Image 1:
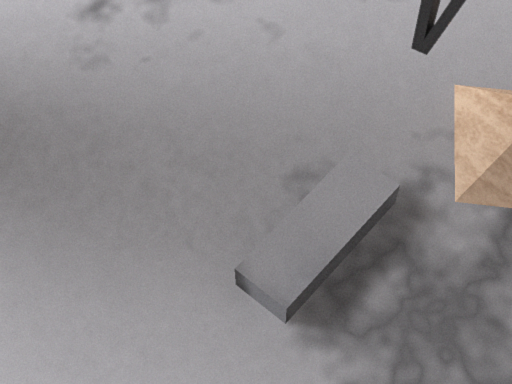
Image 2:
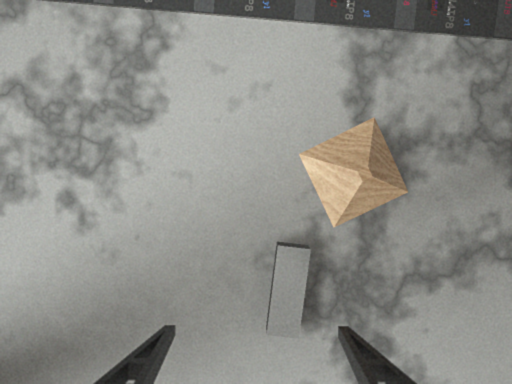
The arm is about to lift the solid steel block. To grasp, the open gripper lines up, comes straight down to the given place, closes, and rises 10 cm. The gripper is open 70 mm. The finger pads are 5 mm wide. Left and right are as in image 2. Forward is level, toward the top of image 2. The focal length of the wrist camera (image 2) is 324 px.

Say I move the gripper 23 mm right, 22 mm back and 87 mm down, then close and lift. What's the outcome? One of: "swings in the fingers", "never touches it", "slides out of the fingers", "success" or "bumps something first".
success

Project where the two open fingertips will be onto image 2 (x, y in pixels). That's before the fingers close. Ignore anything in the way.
(239, 297) and (339, 298)

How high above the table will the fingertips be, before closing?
7 mm

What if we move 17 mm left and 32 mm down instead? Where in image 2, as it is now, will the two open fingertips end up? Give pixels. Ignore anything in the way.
(159, 299) and (291, 300)

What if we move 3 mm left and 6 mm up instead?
(165, 337) and (334, 338)

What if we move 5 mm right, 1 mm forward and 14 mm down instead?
(192, 314) and (340, 315)

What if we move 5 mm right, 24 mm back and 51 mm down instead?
(206, 326) and (324, 326)

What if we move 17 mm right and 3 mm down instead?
(216, 326) and (375, 327)

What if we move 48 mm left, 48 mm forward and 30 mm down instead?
(94, 209) and (230, 209)
